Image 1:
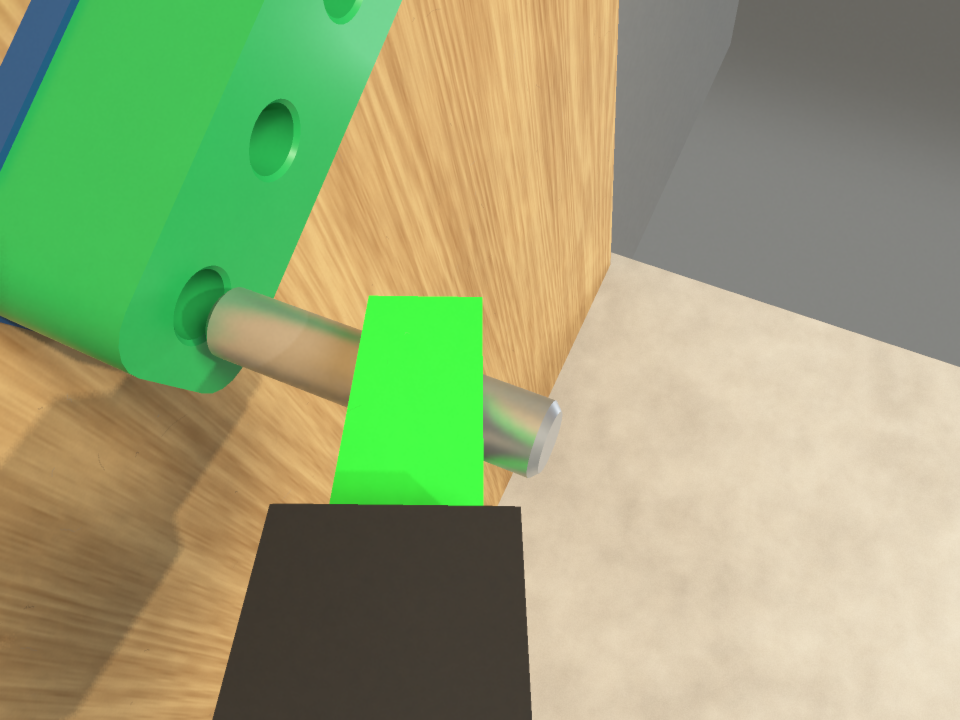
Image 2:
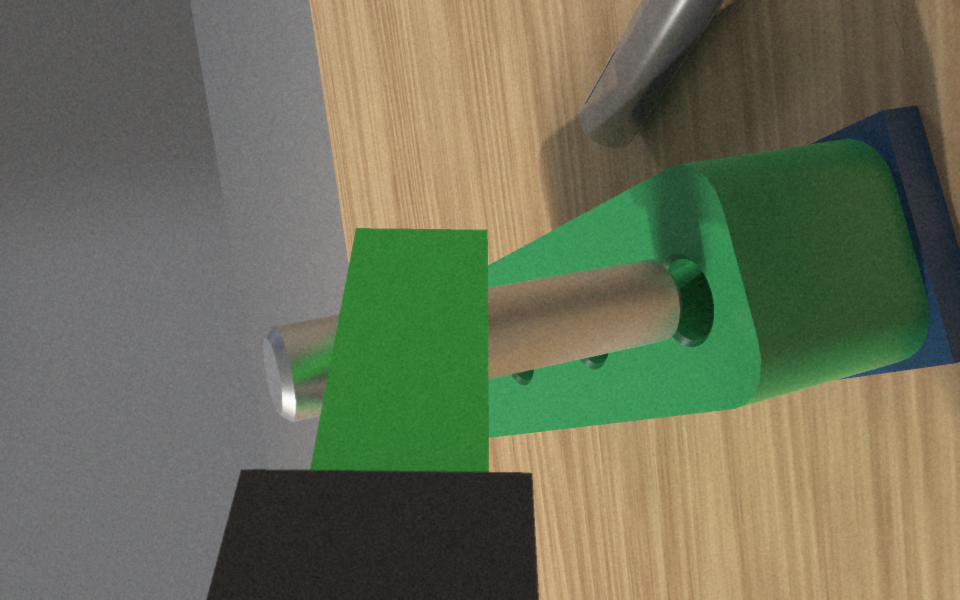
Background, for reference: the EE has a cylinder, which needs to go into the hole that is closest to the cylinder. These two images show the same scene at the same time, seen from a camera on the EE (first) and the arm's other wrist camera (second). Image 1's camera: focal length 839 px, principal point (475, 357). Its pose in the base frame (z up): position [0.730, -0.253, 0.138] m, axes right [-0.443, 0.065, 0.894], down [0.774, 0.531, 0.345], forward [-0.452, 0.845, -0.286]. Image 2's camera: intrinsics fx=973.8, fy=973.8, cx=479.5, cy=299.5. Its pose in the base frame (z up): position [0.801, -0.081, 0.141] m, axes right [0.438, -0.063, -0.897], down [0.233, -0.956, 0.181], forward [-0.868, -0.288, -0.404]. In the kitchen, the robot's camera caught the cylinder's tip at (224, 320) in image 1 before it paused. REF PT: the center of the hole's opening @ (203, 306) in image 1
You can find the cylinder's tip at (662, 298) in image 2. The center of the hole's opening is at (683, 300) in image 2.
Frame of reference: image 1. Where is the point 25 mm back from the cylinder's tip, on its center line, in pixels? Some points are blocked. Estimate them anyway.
(341, 363)
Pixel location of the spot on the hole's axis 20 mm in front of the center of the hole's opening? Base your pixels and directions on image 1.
(293, 342)
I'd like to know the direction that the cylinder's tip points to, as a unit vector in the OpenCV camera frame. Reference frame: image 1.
[-0.91, -0.32, 0.27]
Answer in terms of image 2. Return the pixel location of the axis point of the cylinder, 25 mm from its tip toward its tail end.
(527, 325)
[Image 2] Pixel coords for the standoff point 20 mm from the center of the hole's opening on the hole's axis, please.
(581, 323)
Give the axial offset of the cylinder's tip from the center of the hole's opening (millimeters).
4.6
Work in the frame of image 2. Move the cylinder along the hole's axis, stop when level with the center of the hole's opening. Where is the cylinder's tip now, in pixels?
(684, 293)
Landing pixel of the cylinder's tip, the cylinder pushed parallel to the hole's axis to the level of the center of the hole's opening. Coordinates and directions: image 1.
(204, 311)
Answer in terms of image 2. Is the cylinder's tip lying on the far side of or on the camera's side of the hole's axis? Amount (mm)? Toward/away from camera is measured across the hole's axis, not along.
0.8 mm to the camera's side
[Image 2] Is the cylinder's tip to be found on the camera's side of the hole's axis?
Yes
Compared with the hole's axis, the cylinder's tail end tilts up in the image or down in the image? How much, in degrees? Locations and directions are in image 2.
1° up
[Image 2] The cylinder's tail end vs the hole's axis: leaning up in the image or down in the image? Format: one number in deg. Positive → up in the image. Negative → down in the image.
1
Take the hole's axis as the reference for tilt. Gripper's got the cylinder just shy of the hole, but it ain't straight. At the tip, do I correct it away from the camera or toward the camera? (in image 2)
Away
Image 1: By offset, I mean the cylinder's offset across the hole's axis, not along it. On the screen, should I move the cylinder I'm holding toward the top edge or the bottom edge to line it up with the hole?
top
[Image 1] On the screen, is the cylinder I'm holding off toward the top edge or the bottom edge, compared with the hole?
bottom
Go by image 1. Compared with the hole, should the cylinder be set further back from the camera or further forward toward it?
Further forward
